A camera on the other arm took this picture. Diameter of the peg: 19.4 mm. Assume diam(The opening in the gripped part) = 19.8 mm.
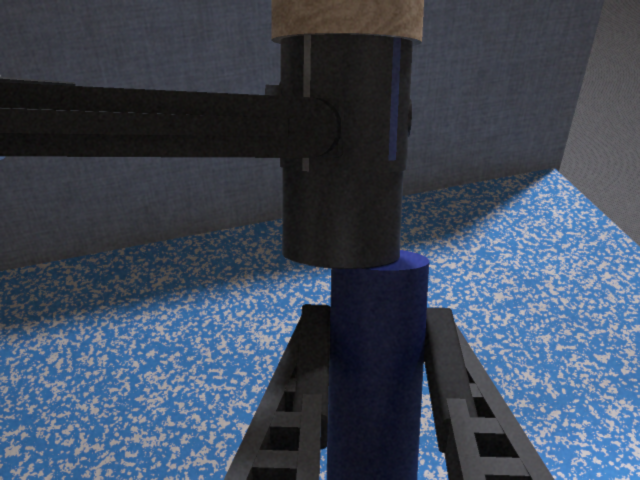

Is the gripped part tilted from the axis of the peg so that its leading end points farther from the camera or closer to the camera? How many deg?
0°

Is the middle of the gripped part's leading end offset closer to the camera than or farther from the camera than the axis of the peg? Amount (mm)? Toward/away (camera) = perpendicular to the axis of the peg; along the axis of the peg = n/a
farther, 1 mm

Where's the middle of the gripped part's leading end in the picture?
(340, 254)

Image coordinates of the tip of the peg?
(380, 258)

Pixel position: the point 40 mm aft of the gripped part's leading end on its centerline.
(346, 48)

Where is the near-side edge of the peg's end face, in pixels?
(381, 270)

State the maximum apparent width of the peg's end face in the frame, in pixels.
97 px

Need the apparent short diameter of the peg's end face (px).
22 px

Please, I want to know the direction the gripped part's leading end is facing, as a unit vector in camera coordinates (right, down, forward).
[-0.02, 0.98, 0.20]

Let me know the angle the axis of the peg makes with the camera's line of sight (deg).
77°

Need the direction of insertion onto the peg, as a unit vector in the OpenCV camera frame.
[-0.02, 0.98, 0.20]

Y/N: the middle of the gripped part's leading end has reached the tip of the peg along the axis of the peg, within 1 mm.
yes

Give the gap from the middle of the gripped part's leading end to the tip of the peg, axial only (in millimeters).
0 mm

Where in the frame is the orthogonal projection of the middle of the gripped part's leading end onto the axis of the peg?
(380, 257)

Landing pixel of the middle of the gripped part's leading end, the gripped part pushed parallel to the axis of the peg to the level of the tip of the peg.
(340, 255)
